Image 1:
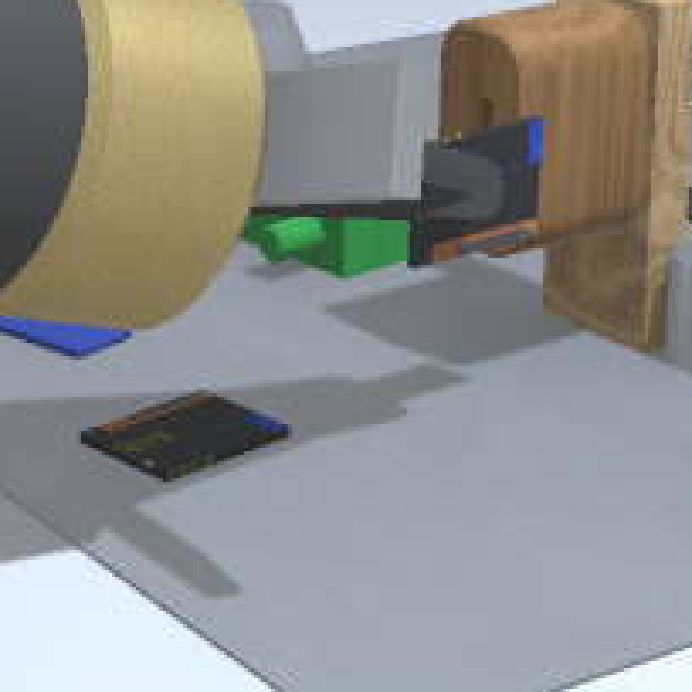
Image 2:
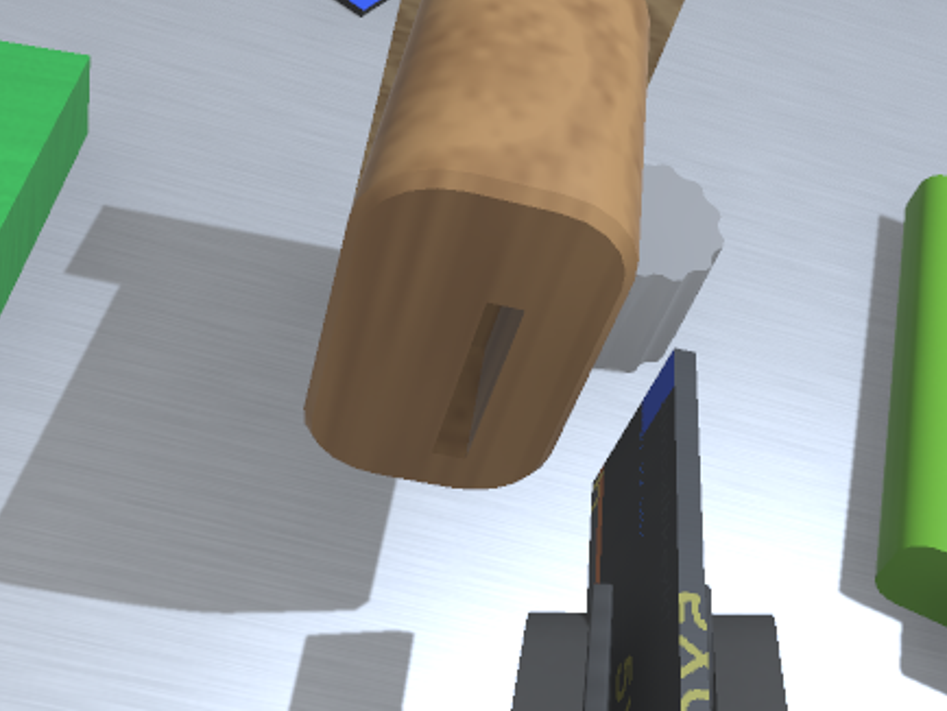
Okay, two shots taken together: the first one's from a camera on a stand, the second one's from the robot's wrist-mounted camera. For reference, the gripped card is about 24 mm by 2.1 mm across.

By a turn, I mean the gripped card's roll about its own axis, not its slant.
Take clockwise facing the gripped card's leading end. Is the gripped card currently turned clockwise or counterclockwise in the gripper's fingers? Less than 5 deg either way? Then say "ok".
Counterclockwise

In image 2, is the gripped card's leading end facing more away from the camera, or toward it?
Away

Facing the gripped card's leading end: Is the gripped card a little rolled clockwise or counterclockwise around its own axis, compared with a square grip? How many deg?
Counterclockwise, 19 deg
